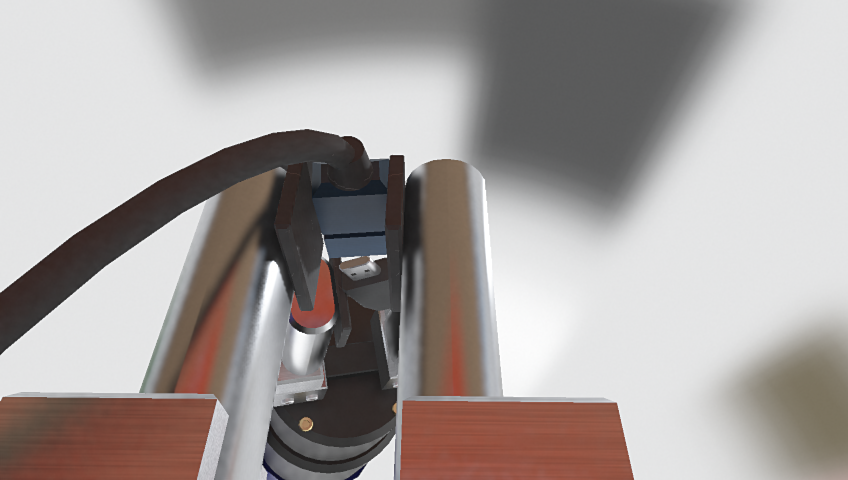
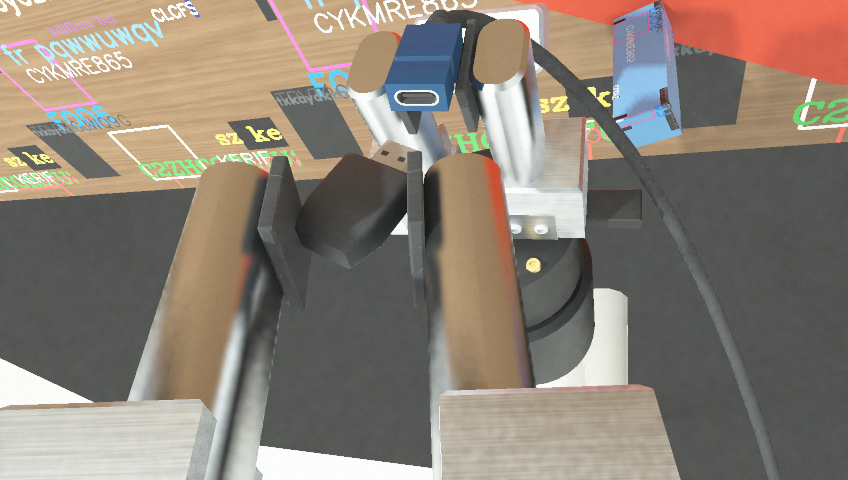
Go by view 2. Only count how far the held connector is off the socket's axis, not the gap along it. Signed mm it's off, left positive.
-0.7 mm

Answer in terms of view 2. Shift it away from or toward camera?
Away

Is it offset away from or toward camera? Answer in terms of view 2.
Toward

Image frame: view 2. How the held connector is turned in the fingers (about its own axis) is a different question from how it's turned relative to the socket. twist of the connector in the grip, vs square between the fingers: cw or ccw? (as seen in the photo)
ccw

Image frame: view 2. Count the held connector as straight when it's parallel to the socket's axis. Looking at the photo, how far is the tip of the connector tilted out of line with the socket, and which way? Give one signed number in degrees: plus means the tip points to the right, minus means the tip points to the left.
19°

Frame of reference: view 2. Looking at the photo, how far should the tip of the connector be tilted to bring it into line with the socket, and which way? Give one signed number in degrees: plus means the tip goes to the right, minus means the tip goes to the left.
-19°

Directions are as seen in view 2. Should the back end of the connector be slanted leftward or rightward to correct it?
It should be slanted rightward.

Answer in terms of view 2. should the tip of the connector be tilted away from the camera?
yes

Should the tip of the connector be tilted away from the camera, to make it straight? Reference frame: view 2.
Yes
